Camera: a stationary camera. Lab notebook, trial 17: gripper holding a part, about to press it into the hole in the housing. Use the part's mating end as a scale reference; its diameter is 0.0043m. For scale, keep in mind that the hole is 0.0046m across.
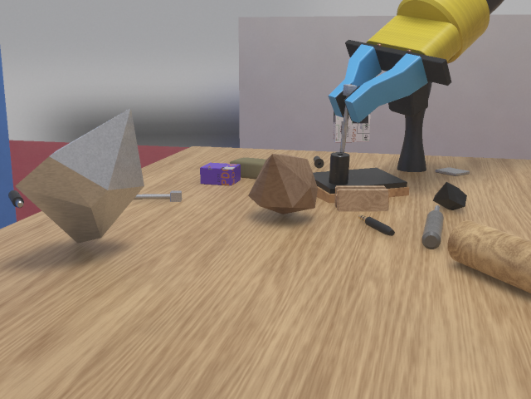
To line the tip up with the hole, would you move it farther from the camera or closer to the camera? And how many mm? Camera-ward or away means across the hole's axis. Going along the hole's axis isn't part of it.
Hard to tell from this view: somewhere between 8.0 mm closer and 8.0 mm farther. A closer look or another angle would help.
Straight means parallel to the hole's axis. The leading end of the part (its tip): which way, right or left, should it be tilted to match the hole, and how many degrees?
Right, 3°
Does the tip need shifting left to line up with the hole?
yes
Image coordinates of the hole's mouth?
(340, 154)
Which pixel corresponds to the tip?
(341, 152)
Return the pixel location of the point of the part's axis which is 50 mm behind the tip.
(349, 94)
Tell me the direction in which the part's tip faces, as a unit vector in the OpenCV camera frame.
[-0.09, 0.96, 0.27]
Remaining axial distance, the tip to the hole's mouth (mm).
1.3 mm
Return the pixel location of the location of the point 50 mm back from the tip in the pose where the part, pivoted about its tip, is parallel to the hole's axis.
(345, 94)
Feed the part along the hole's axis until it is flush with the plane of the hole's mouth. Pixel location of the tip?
(341, 154)
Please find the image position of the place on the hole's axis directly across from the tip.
(340, 152)
